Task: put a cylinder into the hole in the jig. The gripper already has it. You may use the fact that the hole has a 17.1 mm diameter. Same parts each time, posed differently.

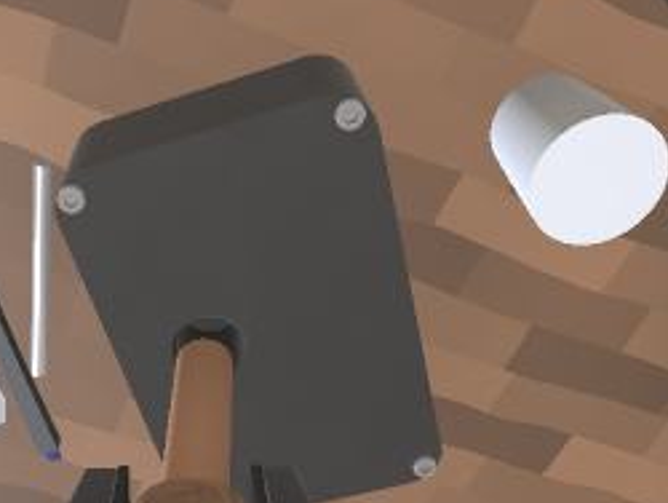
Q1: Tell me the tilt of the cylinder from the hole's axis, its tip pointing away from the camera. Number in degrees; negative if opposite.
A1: 2
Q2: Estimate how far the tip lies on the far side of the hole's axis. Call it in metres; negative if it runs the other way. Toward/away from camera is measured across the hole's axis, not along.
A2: 0.0011
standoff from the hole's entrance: 0.0049 m

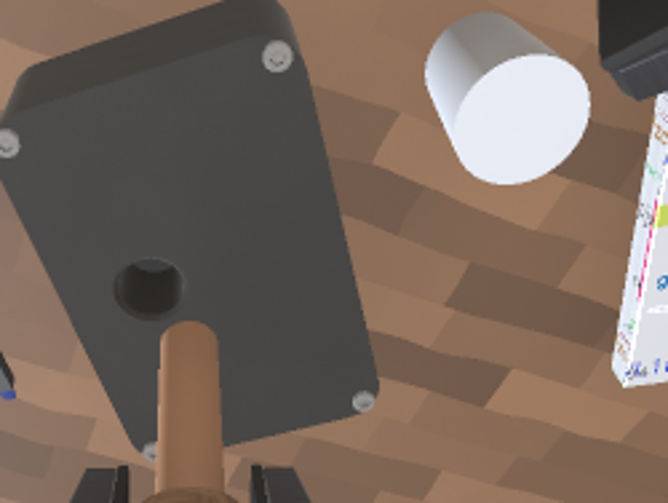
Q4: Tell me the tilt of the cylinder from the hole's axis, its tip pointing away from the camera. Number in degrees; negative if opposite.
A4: 0
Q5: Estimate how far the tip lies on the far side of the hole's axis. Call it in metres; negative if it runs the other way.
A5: 0.0034
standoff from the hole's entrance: 0.0190 m

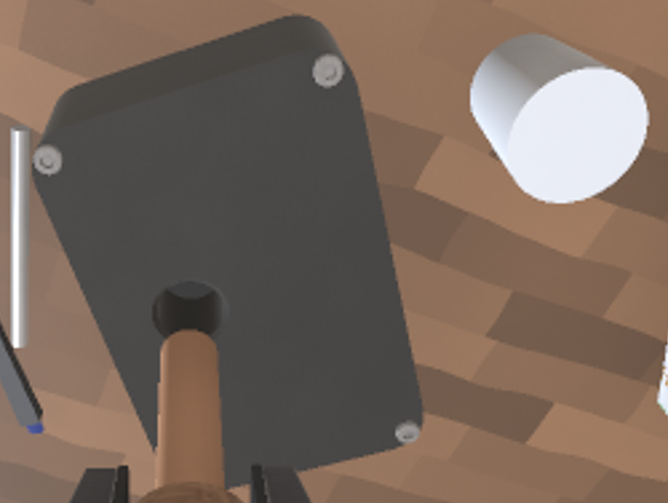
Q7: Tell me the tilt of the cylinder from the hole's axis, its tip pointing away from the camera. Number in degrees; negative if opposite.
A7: -1
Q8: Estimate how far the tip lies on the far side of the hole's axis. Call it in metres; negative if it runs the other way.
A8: 0.0062
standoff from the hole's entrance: 0.0090 m
